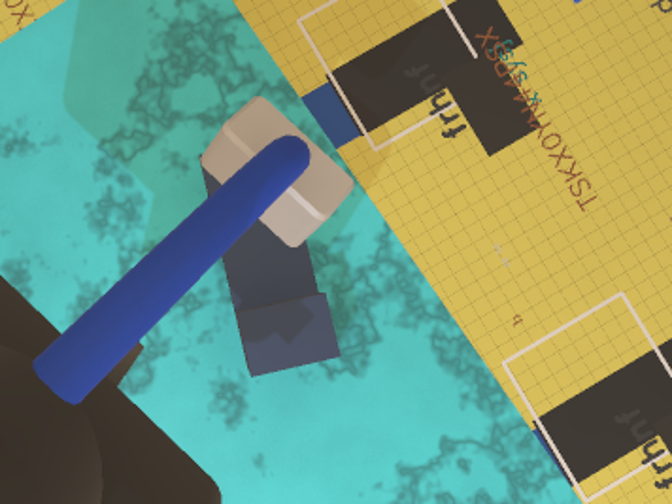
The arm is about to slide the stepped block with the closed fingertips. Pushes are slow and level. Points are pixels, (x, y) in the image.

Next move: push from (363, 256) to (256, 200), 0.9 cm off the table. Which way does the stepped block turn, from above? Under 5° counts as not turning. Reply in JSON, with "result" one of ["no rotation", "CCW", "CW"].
{"result": "CCW"}
